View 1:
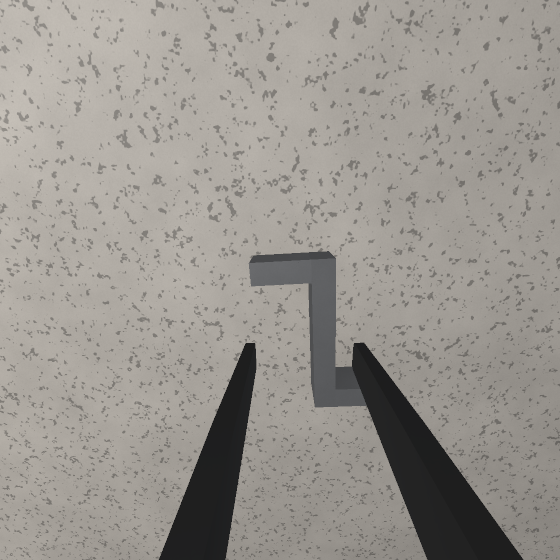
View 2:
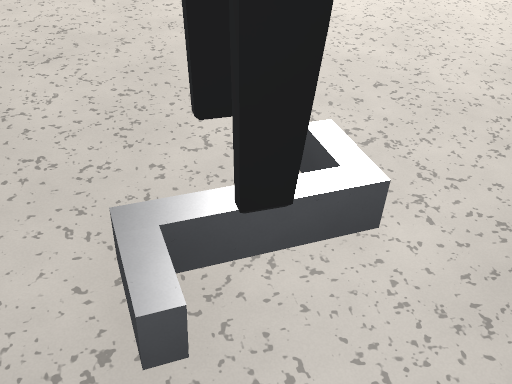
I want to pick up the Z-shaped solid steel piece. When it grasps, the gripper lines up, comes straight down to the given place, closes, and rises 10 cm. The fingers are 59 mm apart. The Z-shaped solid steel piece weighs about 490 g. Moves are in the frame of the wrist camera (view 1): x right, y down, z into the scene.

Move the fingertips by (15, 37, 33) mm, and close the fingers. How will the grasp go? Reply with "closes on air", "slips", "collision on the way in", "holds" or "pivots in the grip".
collision on the way in

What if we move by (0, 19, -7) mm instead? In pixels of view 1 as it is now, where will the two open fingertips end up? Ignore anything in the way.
(254, 390) and (356, 390)
